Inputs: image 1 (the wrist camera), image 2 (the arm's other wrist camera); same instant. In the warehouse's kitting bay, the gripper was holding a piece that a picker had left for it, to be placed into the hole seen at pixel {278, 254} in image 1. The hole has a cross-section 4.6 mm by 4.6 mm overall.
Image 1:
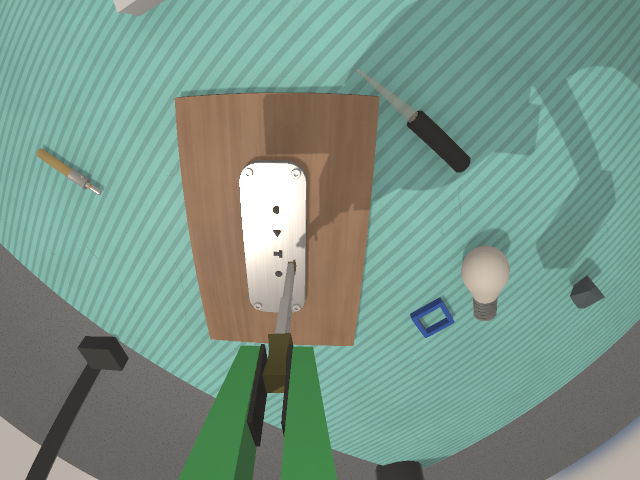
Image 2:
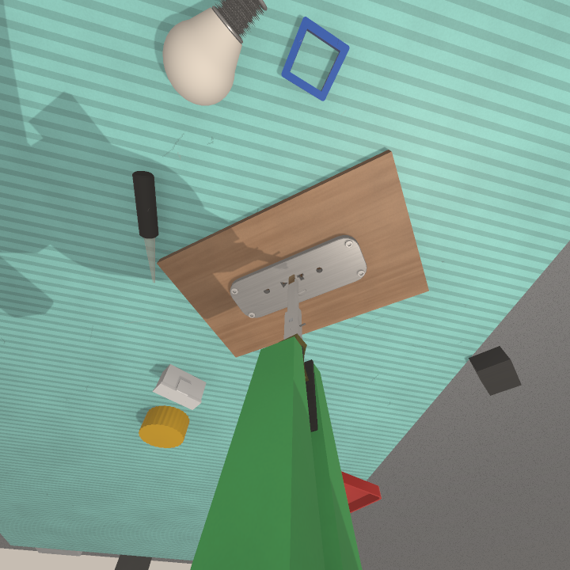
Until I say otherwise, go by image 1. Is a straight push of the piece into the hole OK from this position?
Not yet. Roll the piece 7 degrees clockwise, as seen from its rear end. Move the piece 8.4 mm left and 3.4 mm farther from the camera. Then push it straight in.
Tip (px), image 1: (292, 262)
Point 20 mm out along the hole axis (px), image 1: (273, 273)
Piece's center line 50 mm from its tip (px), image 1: (283, 327)
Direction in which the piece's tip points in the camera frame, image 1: [0.00, -0.47, 0.88]
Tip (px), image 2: (293, 277)
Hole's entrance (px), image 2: (301, 277)
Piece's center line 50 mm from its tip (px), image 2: (293, 331)
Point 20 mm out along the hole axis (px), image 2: (301, 294)
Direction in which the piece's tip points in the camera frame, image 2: [0.01, -0.56, 0.83]
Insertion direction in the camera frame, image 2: [0.01, -0.56, 0.83]
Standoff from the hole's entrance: 11.9 mm
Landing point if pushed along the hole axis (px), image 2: (293, 268)
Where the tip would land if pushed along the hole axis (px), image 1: (293, 251)
